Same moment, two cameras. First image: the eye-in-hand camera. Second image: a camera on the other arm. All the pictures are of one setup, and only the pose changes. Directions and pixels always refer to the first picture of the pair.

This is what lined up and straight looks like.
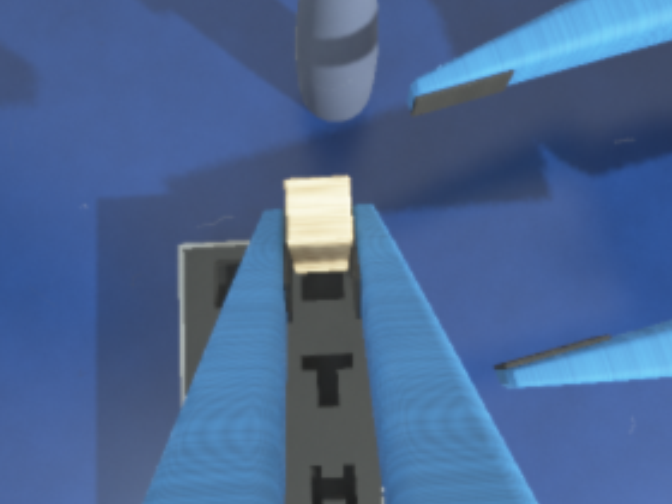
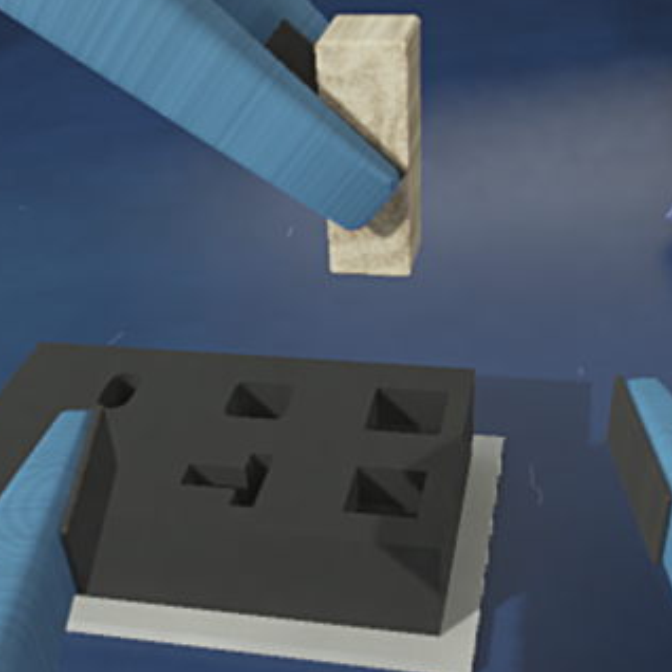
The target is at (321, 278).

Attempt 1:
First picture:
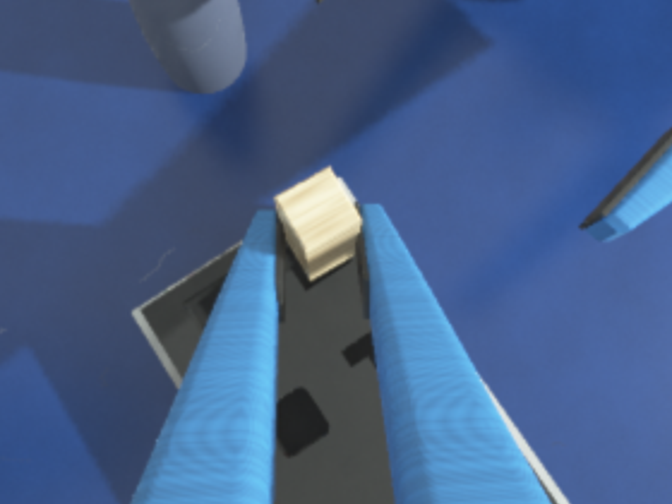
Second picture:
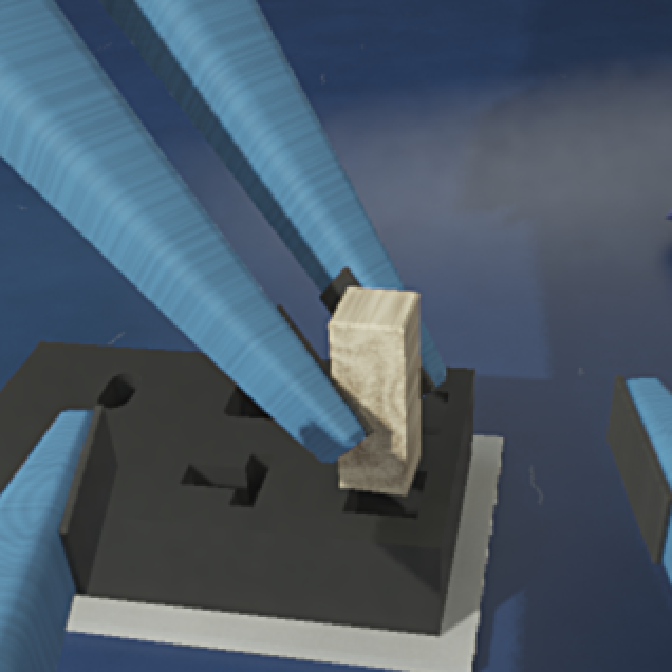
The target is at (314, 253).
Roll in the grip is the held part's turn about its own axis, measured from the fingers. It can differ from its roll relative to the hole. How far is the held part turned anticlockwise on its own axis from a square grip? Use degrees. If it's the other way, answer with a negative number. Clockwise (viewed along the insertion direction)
27

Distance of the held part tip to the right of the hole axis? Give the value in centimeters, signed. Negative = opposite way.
0.2

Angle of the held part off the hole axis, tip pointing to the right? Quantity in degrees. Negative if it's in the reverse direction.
0

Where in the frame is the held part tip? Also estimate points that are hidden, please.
(319, 246)

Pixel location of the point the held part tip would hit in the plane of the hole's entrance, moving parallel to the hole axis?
(319, 251)

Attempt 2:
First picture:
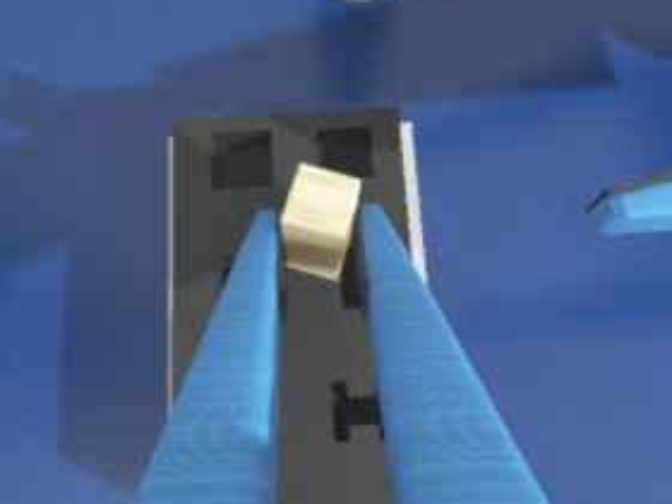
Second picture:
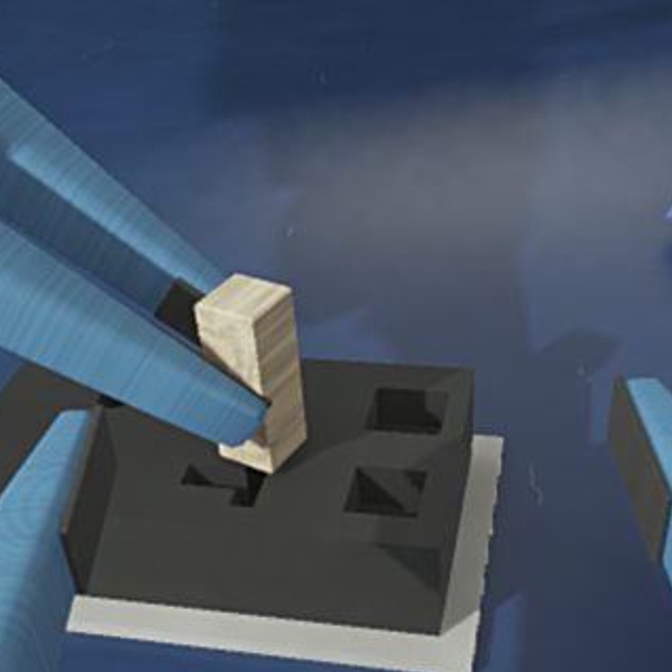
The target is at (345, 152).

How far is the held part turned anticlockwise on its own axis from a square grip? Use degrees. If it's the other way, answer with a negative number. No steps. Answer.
-20

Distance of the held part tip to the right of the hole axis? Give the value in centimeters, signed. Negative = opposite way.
-0.7

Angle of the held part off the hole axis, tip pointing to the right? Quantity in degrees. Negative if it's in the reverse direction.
-1

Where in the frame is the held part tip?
(319, 250)

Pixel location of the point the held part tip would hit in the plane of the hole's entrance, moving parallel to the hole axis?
(319, 252)

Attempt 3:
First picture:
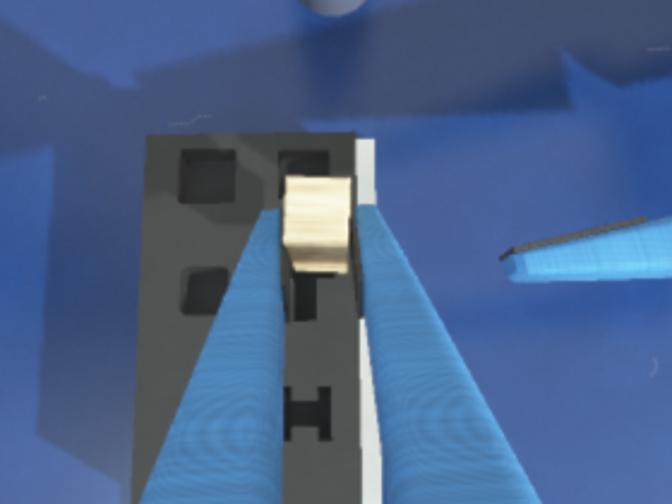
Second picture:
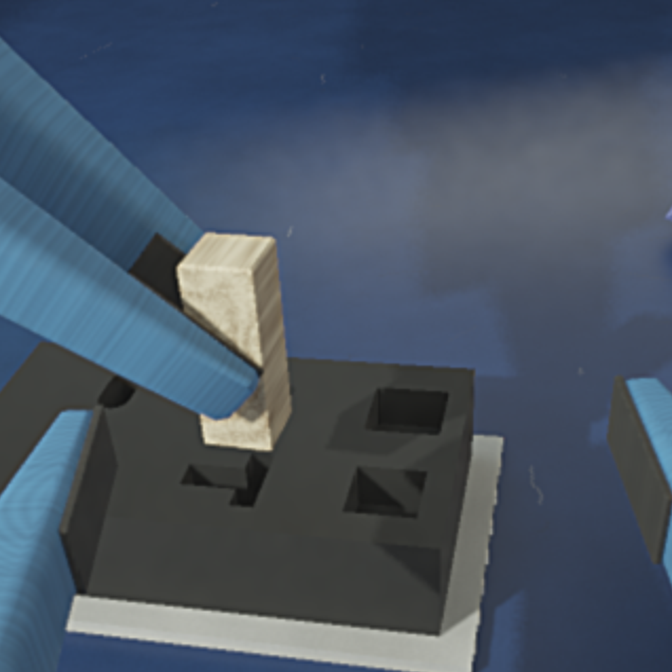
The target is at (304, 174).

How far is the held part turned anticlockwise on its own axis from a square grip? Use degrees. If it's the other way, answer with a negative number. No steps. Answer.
-6

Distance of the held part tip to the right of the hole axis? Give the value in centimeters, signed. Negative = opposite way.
0.6

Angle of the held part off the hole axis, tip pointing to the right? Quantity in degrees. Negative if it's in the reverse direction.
1

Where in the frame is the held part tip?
(322, 246)

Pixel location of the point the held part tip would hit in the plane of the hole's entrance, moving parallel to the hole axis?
(322, 259)

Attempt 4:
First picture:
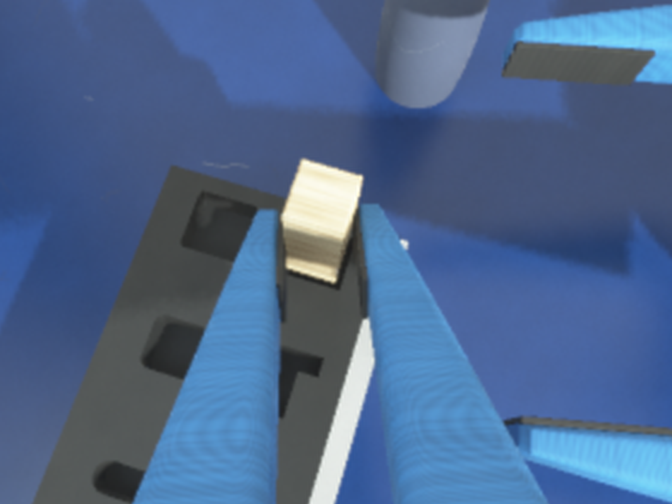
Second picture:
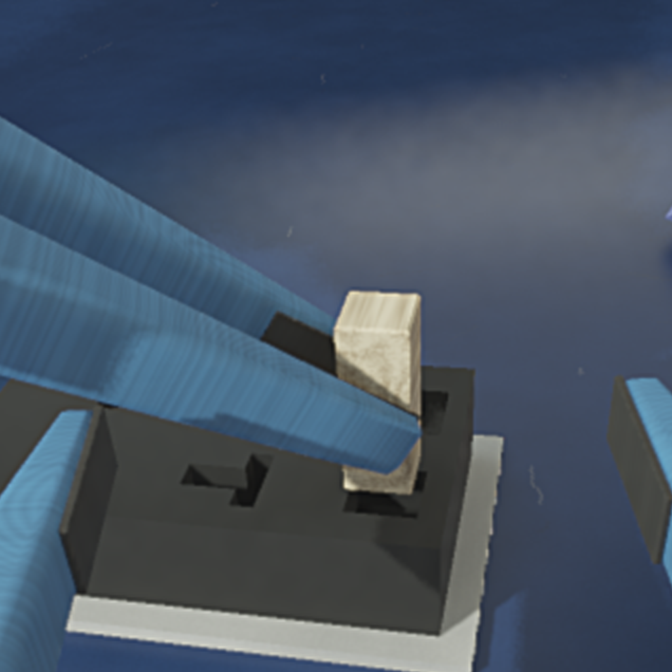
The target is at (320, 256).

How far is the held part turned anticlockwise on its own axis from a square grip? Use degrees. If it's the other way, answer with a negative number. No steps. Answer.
-20

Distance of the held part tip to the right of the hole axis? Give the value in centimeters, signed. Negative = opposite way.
-0.1

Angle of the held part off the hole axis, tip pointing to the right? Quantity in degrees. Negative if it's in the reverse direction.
0

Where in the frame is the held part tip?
(317, 252)

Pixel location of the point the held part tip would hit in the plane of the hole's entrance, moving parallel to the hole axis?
(317, 257)

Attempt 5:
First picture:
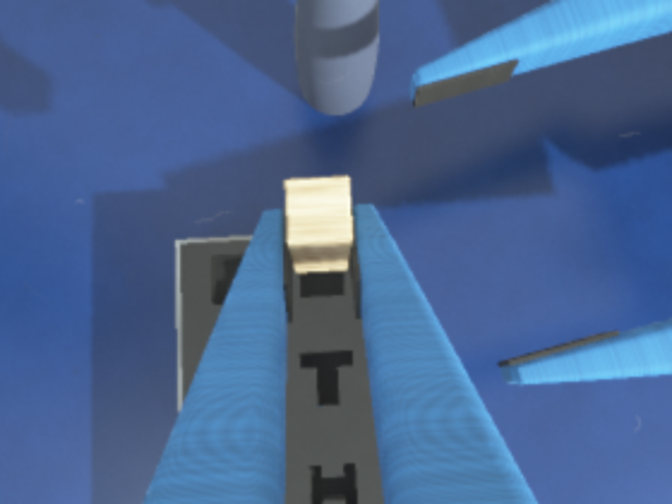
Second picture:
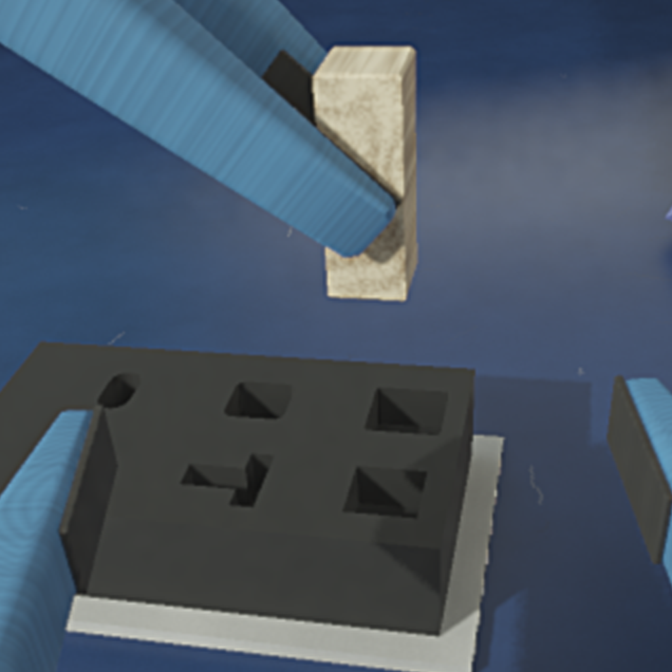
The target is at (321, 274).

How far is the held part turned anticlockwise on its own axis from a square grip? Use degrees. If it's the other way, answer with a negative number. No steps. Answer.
0

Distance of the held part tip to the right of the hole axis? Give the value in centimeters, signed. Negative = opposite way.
0.0

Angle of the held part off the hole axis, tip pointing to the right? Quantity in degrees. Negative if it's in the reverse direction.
0

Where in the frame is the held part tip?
(320, 246)

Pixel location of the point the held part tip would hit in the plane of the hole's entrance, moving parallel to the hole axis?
(321, 276)
